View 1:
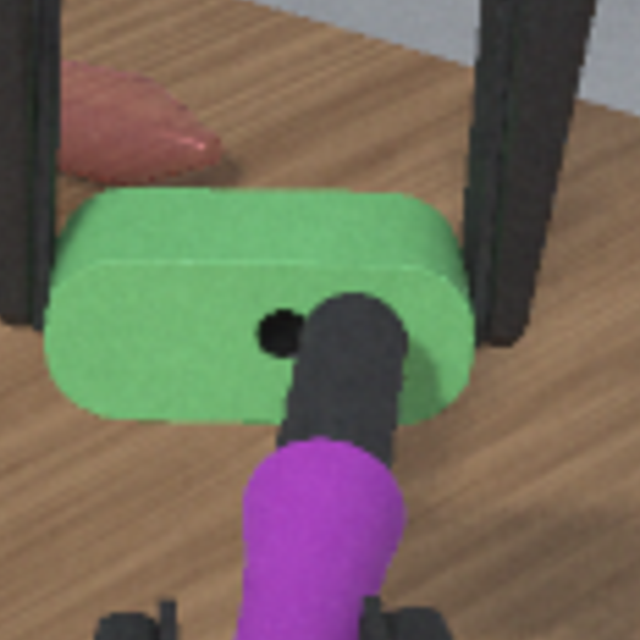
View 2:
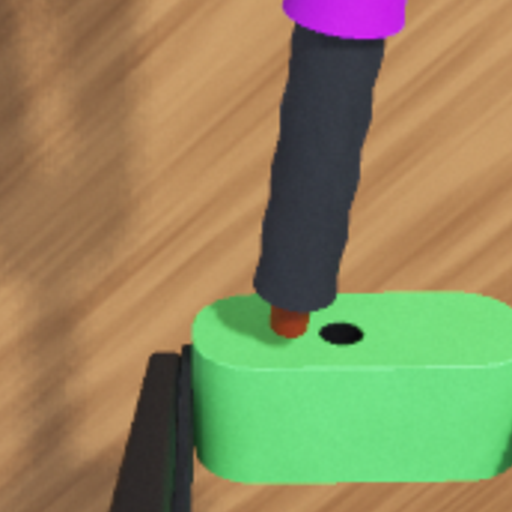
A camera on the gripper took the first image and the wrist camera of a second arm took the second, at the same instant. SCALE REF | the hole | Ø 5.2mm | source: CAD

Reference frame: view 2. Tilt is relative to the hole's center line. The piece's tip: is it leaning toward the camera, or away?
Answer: away
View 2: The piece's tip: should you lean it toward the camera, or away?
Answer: toward
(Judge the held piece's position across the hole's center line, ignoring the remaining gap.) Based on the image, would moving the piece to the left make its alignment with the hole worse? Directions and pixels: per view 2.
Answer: Yes
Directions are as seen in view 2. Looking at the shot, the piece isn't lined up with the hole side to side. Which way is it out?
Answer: Left
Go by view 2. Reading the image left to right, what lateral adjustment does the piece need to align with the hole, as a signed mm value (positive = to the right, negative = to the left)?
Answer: +6 mm
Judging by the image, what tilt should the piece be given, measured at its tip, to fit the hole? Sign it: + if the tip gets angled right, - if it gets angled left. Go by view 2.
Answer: 8°
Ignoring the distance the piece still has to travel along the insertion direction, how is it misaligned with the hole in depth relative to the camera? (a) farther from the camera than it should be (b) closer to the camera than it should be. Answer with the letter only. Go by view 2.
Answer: b
